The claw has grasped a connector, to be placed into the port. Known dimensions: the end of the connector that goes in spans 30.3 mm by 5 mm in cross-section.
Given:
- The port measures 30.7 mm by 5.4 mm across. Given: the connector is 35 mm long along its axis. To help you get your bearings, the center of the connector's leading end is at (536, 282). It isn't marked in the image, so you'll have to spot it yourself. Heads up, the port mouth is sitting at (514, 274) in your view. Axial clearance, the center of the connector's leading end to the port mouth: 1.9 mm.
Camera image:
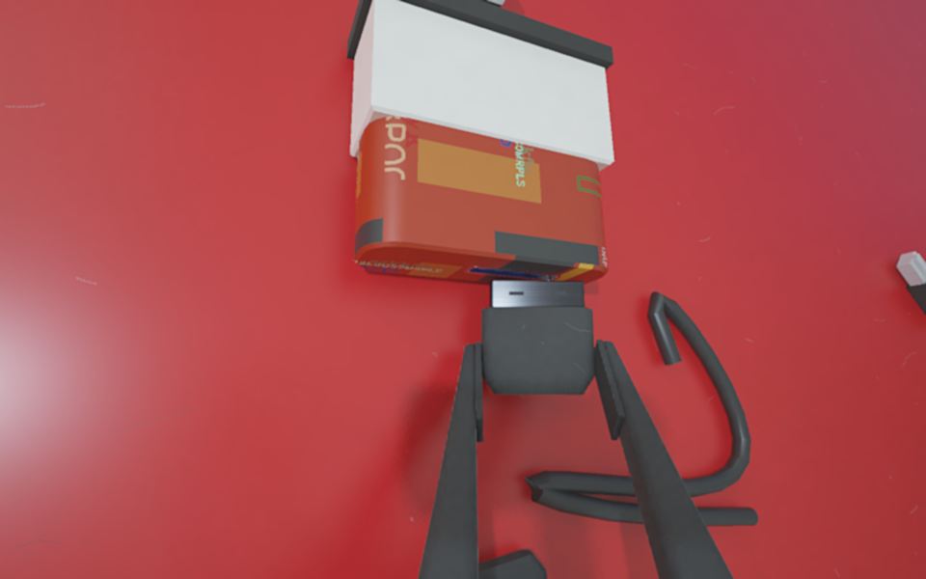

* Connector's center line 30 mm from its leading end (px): (538, 376)
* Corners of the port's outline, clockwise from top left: (466, 271), (473, 267), (559, 276), (550, 280)
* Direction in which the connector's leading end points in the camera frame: [0.01, -0.98, 0.18]
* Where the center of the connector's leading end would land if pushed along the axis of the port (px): (535, 276)
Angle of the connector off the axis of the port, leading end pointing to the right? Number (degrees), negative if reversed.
1.8
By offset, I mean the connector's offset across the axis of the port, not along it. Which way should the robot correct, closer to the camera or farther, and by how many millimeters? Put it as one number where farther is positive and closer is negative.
-4.3 mm
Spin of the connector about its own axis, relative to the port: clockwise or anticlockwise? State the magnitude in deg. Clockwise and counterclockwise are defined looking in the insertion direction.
Anticlockwise, 25.5°
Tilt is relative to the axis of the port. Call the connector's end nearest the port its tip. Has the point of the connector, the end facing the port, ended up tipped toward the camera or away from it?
Toward the camera
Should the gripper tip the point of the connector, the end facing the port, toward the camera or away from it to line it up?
Away from it
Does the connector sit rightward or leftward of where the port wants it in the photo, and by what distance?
Rightward, 6.9 mm
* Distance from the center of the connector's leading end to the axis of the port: 8.2 mm
